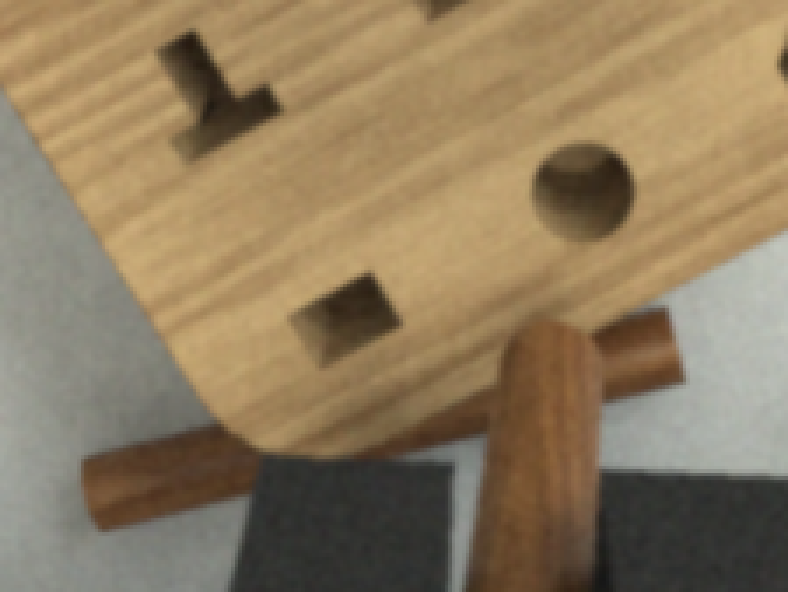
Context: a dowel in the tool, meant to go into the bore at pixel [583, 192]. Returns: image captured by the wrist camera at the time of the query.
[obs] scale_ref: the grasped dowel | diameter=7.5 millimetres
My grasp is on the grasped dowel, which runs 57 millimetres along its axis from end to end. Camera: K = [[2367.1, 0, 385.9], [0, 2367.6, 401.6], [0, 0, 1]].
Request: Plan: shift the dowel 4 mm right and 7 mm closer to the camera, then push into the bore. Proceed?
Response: Not yet. Tilt the dowel's tail end 3° right, pivoting on its tip. Then make that move, and push it straight in.
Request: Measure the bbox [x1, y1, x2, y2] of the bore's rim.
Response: [531, 142, 635, 242]
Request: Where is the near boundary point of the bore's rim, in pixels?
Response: (578, 142)
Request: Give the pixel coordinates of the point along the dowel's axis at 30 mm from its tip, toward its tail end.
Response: (533, 541)
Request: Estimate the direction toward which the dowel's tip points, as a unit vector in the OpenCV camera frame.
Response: [0.10, -0.35, 0.93]
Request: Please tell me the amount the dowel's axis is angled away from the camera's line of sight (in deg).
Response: 20°
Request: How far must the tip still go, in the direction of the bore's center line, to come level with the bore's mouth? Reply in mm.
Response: 19 mm
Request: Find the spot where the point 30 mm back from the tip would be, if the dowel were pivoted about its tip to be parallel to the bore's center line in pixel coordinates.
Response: (563, 541)
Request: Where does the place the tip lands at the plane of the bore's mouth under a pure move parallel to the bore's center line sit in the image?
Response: (544, 286)
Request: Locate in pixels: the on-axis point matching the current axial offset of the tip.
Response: (593, 267)
